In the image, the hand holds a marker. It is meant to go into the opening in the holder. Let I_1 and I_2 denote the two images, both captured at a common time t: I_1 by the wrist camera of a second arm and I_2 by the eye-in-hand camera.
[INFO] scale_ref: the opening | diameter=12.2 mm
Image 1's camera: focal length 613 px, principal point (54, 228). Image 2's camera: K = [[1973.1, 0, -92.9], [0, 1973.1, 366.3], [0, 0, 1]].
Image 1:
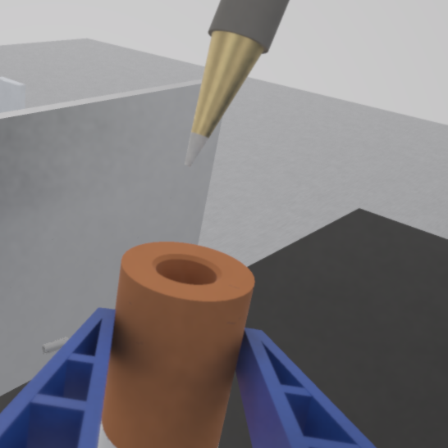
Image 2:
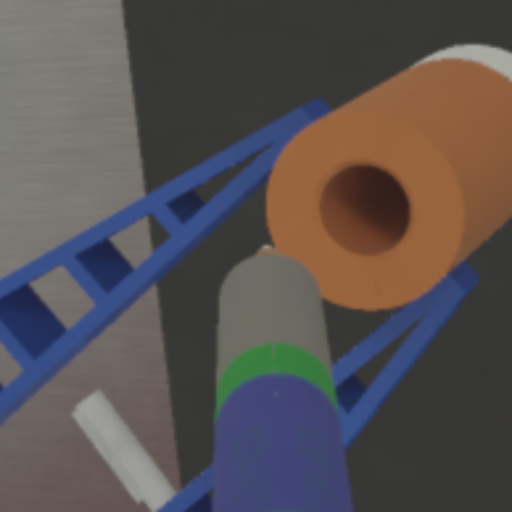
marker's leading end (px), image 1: (187, 165)
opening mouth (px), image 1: (186, 268)
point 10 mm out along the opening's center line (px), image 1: (194, 222)
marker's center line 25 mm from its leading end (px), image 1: (241, 33)
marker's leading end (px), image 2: (266, 249)
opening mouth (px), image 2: (362, 212)
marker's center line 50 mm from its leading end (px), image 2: (274, 376)
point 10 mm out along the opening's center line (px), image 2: (336, 230)
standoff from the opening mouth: 22 mm
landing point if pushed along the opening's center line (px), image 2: (328, 207)
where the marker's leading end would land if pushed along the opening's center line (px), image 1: (170, 273)
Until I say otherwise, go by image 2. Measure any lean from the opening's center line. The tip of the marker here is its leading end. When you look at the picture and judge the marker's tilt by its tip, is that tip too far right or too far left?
The tip is too far left.
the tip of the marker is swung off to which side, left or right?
left
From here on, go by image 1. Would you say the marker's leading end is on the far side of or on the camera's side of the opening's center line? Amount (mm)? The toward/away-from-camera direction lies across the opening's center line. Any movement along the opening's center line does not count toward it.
camera's side, 3 mm
